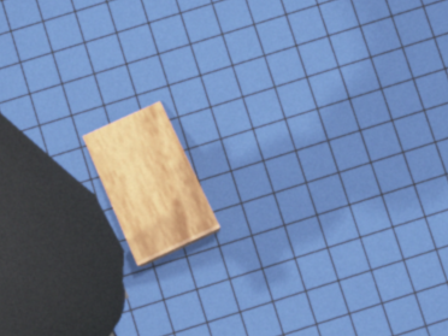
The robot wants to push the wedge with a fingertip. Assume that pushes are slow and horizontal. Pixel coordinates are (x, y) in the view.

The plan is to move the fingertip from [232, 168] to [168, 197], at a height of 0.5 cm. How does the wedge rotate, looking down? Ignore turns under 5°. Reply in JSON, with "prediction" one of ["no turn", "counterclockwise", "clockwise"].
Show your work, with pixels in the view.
In the view, it goes mostly left.
The center of mass is at [158, 199].
The push's line passes through the center of mass.
Pushing left, through the center of mass, slides it with almost no turn.
Answer: {"prediction": "no turn"}
